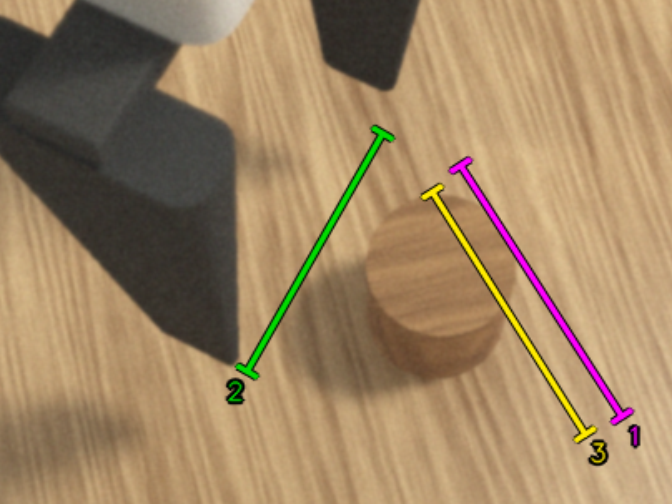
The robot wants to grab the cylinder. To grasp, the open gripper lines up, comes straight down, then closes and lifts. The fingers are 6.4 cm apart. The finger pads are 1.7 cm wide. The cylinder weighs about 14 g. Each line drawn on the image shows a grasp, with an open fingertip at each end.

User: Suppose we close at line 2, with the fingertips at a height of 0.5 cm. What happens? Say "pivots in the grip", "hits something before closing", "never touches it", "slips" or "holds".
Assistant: never touches it
